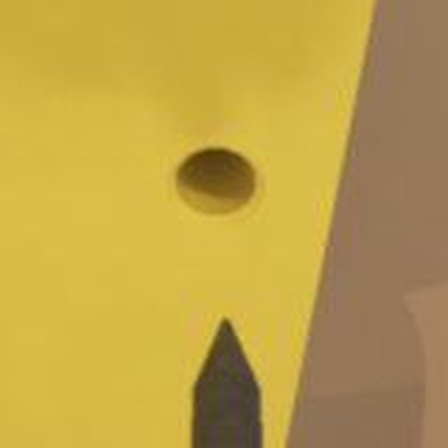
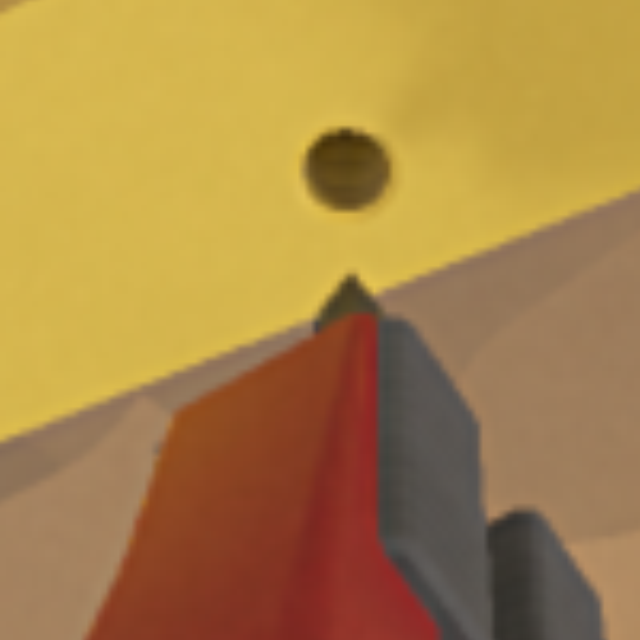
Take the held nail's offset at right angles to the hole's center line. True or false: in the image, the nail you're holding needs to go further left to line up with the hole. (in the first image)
True
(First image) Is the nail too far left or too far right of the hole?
right
